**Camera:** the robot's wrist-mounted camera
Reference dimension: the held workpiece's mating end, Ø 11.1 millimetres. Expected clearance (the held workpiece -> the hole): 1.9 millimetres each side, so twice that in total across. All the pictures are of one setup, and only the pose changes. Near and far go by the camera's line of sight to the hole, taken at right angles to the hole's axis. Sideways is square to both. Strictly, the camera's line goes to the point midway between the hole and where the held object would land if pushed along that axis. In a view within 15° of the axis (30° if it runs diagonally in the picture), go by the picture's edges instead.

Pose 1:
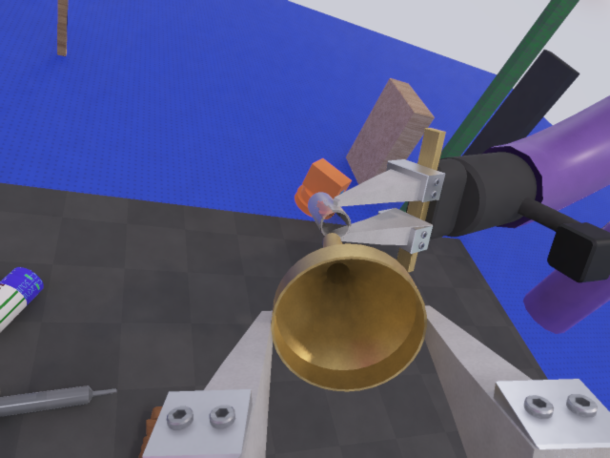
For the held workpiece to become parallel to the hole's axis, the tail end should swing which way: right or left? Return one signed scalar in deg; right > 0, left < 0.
6
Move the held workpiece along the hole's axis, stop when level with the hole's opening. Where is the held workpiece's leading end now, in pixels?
(322, 226)

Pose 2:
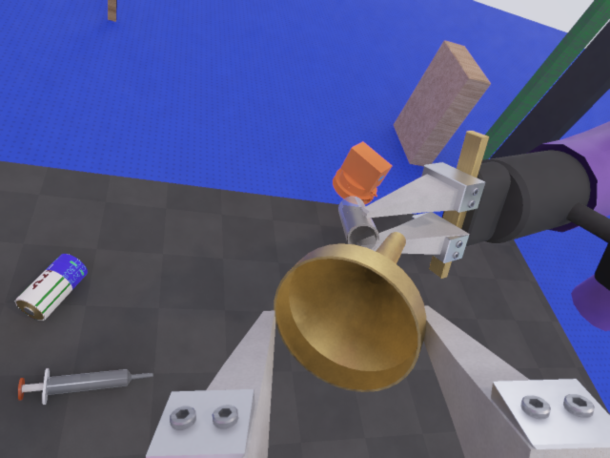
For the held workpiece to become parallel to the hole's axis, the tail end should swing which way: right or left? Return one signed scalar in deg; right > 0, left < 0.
23
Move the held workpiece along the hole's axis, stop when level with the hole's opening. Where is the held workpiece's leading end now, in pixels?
(385, 221)

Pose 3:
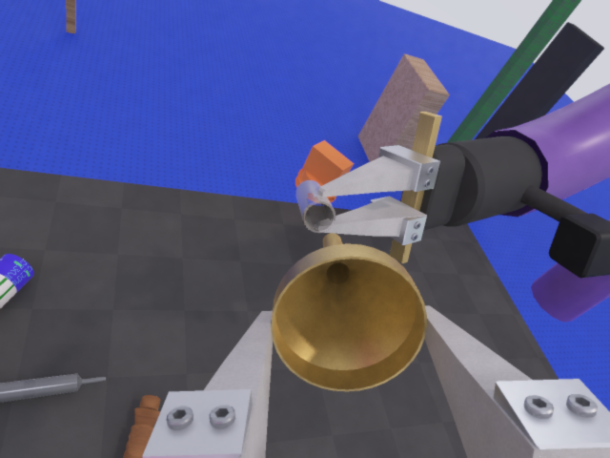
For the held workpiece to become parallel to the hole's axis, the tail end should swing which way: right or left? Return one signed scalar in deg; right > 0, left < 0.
5
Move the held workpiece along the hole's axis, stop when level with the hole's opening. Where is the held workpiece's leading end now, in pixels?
(326, 228)

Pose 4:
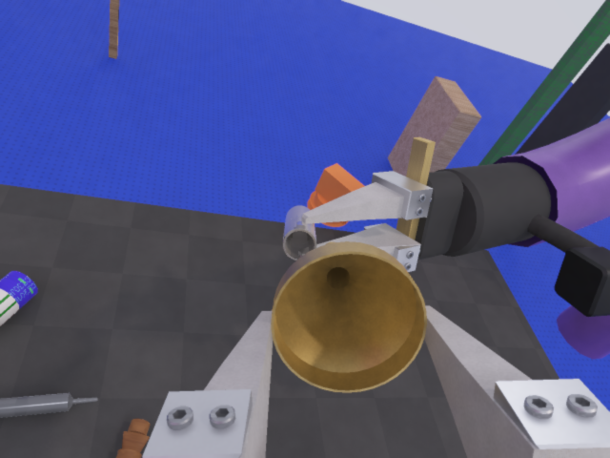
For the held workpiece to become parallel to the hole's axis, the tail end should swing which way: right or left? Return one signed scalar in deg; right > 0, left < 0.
0
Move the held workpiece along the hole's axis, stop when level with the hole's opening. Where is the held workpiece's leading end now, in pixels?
(330, 244)

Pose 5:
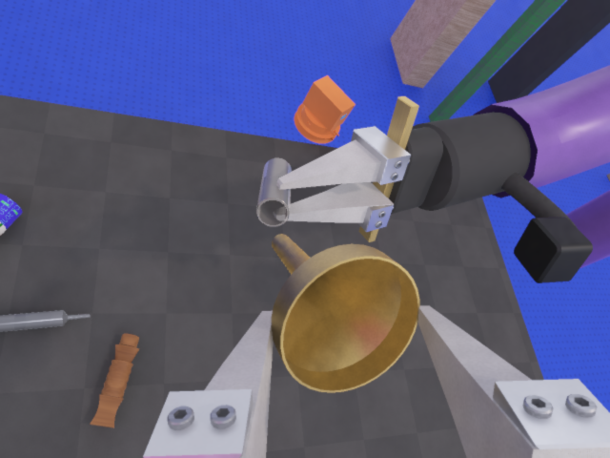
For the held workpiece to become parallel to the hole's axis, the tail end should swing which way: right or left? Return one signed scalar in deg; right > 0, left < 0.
-19
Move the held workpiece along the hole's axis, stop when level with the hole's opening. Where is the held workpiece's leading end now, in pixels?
(282, 215)

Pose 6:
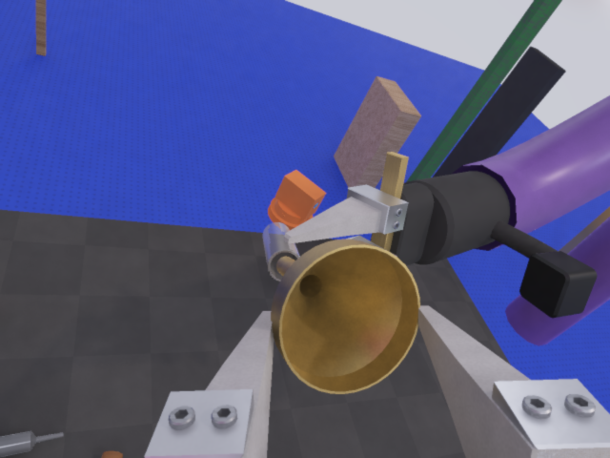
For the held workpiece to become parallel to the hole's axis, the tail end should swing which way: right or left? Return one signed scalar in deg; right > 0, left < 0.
-13
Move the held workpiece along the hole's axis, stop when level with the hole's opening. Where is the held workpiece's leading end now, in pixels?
(283, 260)

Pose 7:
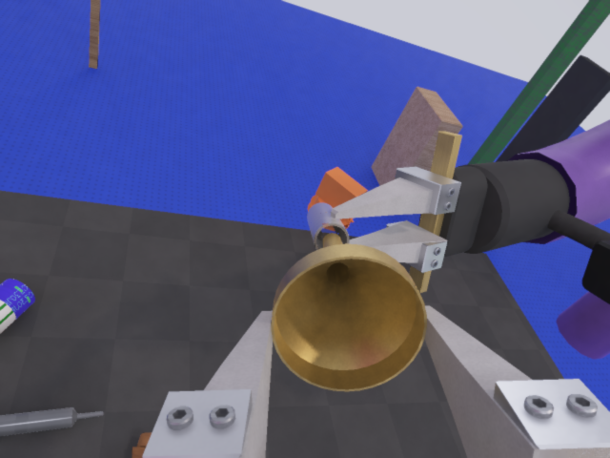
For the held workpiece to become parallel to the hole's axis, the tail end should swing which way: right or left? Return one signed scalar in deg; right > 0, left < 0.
5
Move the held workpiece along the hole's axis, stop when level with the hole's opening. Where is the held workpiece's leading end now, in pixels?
(331, 241)
